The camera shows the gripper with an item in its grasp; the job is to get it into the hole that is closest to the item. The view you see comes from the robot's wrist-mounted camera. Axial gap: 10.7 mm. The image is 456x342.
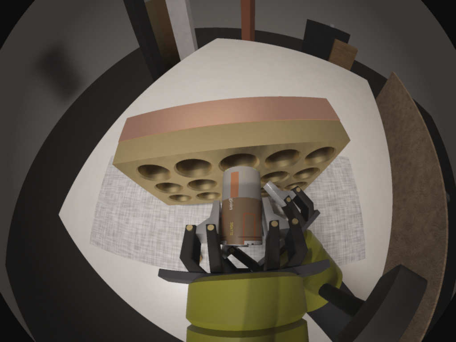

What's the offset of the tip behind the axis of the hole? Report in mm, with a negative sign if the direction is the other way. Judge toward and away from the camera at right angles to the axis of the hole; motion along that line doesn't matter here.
-0.9
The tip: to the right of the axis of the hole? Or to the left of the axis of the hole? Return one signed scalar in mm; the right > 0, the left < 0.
1.0
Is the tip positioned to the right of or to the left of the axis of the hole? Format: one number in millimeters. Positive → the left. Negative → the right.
-1.0
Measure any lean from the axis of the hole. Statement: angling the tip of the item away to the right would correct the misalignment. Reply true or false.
false
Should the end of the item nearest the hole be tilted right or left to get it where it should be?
left
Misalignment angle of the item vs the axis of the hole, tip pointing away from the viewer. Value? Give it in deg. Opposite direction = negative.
1
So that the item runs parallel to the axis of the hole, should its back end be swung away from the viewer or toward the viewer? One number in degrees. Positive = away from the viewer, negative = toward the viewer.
1
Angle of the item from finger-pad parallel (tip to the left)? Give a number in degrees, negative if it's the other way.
-3
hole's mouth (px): [239, 164]
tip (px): [241, 174]
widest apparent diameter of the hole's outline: 37 px
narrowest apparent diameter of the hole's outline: 18 px
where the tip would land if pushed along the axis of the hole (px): [240, 164]
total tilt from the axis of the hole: 6°
